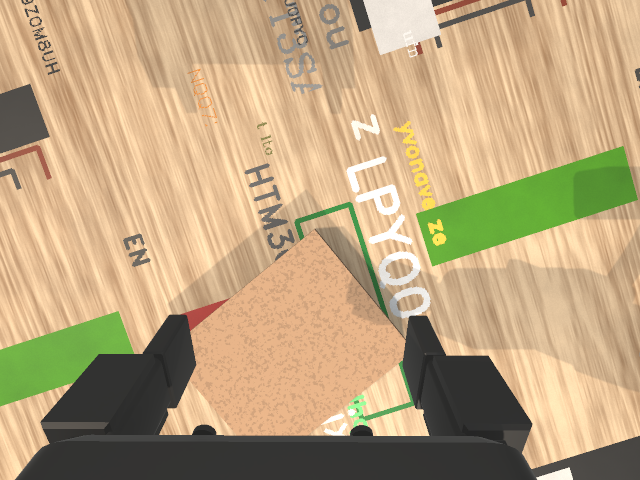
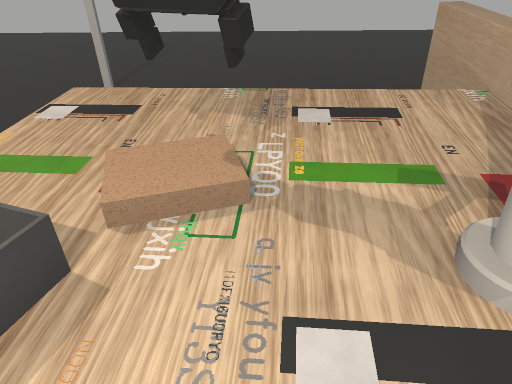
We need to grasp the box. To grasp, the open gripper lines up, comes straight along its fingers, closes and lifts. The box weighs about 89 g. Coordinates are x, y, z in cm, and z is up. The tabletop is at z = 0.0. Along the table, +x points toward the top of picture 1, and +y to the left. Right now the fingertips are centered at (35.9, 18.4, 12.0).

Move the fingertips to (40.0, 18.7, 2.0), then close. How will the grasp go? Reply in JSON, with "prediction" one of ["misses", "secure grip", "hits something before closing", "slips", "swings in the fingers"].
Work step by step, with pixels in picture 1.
Open fingertips: (244, 227) and (363, 228)
Their height above the table: 2.0 cm
Way in: clear.
The fingers overlap it by 1.1 cm from their tips.
They meet a corner or a slope.
That's too steep for friction to hold.
Answer: {"prediction": "slips"}

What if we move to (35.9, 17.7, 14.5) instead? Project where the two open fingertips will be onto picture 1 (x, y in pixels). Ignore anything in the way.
(181, 371) and (448, 372)

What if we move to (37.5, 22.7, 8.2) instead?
(133, 281) and (298, 281)

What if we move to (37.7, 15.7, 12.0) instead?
(264, 293) and (478, 294)
